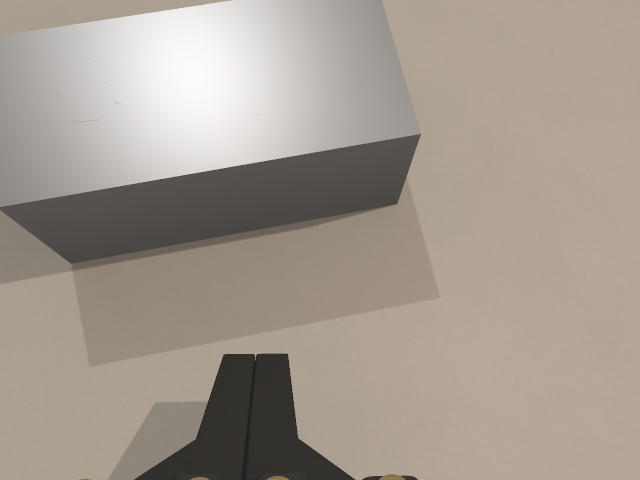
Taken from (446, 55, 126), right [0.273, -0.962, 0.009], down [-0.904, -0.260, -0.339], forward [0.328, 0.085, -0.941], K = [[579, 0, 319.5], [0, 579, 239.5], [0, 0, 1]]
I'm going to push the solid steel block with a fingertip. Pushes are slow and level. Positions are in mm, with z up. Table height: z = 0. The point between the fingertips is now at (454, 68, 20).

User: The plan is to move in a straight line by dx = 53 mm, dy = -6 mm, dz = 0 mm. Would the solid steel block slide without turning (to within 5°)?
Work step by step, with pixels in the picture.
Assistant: The push goes from (258, 384) to (363, 140).
In the picture, it goes mostly up.
The center of mass is at (215, 128). Projected to the push's height, it's at (212, 119).
The push's line passes right of the center of mass.
Pushing up, right of the center of mass, turns it counterclockwise.
Answer: No.
